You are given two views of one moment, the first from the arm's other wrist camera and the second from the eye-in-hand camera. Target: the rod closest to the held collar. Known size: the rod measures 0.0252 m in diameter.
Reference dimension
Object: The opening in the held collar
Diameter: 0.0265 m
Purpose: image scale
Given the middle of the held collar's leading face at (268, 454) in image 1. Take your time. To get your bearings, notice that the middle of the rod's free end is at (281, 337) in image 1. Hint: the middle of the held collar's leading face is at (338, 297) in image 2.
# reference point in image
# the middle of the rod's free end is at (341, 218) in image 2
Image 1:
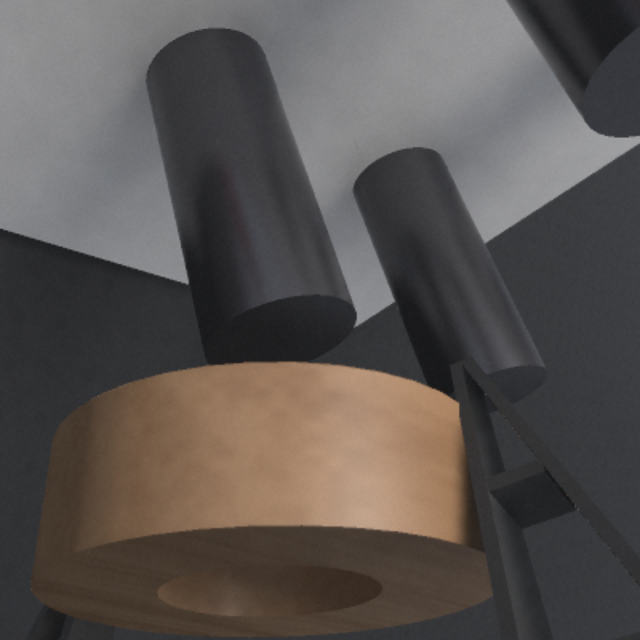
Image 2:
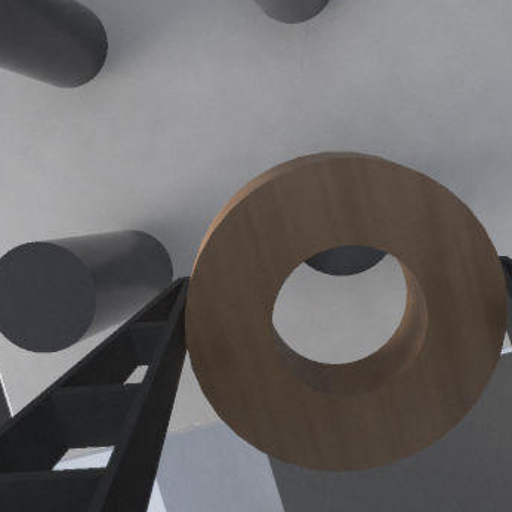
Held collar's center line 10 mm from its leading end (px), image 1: (269, 535)
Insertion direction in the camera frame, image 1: [-0.25, -0.76, 0.60]
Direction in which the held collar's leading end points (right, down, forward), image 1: [-0.02, -0.77, 0.63]
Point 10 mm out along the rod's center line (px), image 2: (338, 219)
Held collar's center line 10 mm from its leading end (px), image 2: (345, 312)
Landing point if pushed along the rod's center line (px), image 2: (344, 284)
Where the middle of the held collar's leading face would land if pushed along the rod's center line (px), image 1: (232, 310)
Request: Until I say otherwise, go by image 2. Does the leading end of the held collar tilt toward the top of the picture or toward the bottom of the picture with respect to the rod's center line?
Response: Up
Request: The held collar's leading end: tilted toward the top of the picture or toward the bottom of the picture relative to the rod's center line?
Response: Up
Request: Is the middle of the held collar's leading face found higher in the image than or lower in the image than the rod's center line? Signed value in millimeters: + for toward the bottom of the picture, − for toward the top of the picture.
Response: 14
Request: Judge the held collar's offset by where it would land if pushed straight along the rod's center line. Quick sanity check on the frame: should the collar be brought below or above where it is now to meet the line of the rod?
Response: Above
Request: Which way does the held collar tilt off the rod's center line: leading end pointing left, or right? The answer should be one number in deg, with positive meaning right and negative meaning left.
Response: -11
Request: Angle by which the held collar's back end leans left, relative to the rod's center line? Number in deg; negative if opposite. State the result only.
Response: -11
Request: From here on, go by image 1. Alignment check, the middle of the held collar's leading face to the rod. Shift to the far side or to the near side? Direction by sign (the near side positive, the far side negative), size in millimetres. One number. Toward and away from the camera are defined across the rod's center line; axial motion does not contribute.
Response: -13
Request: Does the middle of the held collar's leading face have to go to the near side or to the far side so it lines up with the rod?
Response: Far side
